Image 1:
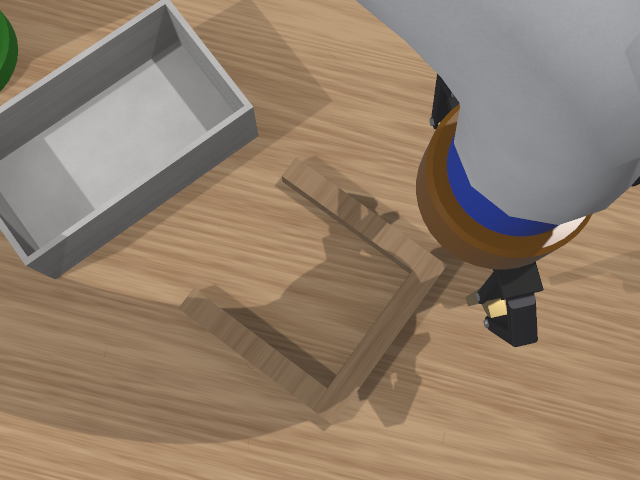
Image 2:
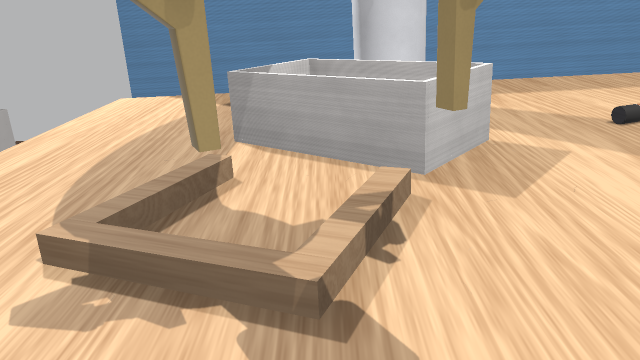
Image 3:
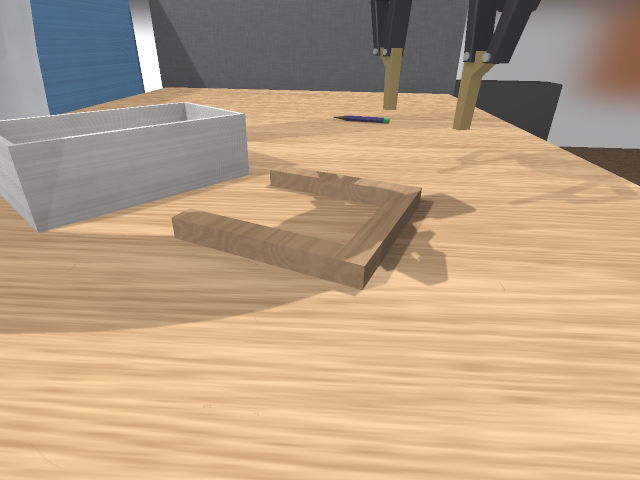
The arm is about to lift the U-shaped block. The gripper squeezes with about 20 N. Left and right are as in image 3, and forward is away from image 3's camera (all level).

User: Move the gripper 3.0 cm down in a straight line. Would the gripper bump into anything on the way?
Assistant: No.
